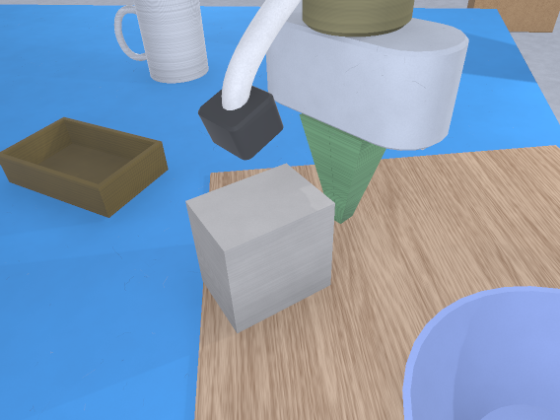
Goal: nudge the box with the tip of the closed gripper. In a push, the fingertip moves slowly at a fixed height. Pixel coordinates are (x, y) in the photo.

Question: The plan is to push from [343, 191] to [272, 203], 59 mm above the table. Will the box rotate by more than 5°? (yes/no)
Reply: yes
